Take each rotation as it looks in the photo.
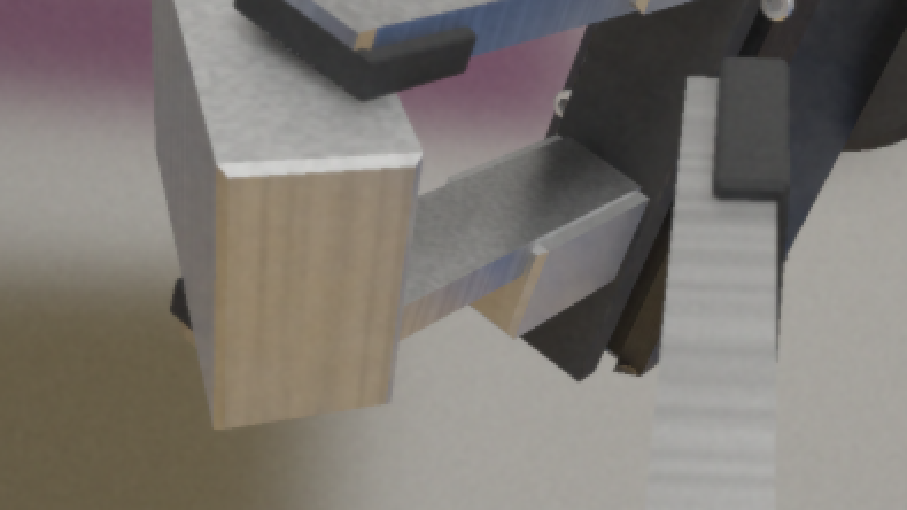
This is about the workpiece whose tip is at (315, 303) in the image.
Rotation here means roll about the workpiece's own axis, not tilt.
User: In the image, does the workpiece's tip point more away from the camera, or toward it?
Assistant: toward
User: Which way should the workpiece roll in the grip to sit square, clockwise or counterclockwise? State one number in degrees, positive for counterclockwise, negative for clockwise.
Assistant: -9
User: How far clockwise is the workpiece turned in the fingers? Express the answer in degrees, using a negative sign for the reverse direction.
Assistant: -9
